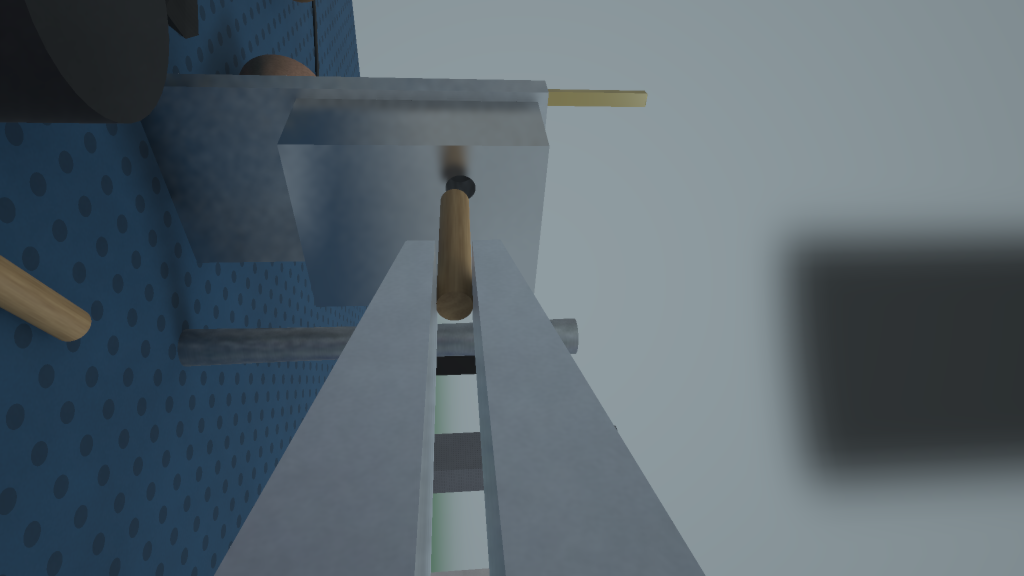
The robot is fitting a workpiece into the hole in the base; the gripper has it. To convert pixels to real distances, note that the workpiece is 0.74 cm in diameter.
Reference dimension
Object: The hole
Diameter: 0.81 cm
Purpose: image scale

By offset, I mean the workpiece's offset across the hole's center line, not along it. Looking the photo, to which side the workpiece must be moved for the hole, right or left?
Right
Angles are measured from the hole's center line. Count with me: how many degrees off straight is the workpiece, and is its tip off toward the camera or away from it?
7 degrees, away from the camera.
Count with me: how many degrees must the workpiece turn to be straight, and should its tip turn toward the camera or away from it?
7 degrees, toward the camera.
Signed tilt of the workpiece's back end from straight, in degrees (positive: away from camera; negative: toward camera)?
-7°
